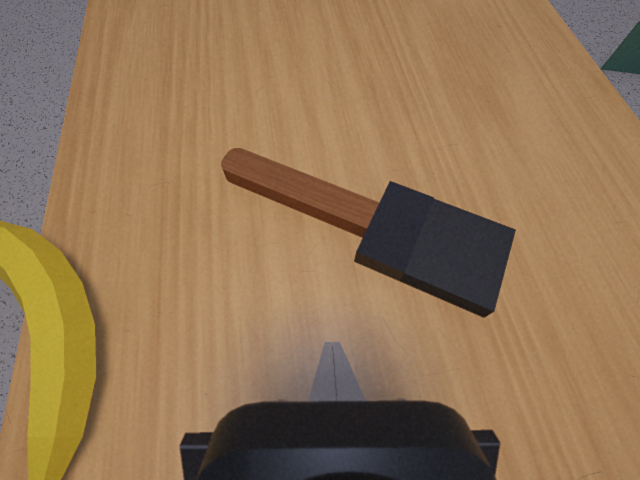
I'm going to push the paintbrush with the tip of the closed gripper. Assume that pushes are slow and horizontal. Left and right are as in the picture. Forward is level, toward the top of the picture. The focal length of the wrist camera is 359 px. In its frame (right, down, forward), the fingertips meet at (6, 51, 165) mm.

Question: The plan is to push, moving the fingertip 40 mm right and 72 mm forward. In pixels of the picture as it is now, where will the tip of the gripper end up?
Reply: (402, 214)

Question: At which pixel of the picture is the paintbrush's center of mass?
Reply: (380, 223)

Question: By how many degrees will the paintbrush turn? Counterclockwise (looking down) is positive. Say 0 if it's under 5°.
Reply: 22
